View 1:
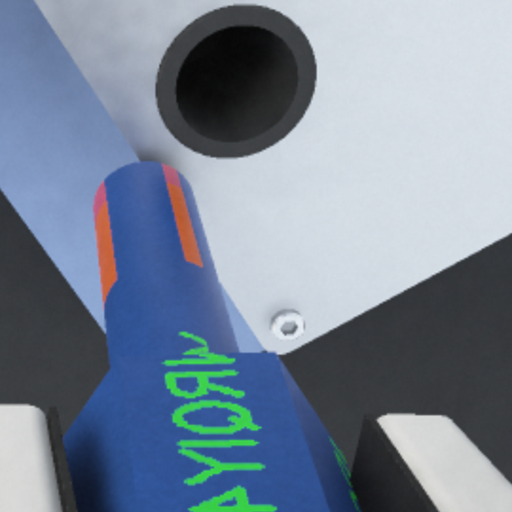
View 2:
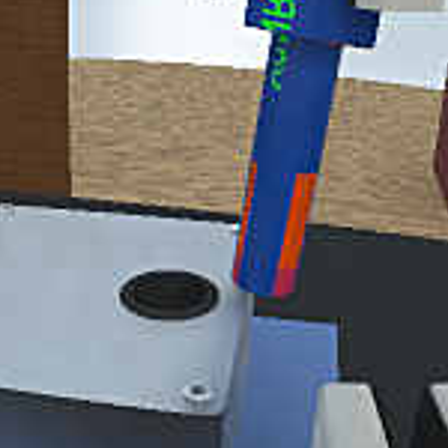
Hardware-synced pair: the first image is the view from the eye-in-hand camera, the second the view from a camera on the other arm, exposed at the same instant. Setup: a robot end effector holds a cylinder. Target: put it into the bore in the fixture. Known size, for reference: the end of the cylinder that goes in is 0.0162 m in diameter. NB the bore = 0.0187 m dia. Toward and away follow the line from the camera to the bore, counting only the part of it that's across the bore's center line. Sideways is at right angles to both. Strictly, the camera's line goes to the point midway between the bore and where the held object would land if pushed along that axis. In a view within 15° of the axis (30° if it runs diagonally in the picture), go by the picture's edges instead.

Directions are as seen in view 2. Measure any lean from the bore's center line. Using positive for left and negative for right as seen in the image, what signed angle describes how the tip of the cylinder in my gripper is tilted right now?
5°

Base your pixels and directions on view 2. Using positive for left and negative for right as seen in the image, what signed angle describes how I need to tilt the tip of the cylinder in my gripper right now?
-5°

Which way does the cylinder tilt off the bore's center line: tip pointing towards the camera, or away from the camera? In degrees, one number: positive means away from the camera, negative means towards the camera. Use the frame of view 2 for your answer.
0

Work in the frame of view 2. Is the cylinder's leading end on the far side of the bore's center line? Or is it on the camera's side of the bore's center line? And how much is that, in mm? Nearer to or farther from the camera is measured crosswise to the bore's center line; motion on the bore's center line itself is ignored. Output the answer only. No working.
6.7 mm to the far side

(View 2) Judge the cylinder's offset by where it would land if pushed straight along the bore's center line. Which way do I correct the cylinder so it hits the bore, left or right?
left
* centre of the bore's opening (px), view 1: (236, 85)
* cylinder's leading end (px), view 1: (143, 206)
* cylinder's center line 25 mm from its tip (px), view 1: (159, 286)
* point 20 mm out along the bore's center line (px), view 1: (271, 127)
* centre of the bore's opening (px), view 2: (169, 291)
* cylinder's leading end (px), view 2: (262, 280)
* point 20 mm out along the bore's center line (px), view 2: (171, 215)
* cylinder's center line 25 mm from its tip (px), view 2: (280, 187)
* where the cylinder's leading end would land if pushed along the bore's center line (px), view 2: (262, 283)
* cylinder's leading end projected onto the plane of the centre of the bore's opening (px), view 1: (142, 204)

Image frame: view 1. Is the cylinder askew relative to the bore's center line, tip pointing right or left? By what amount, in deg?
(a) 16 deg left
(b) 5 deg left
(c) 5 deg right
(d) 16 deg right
c

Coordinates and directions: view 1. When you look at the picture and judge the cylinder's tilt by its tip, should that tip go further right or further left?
The tip should go further left.
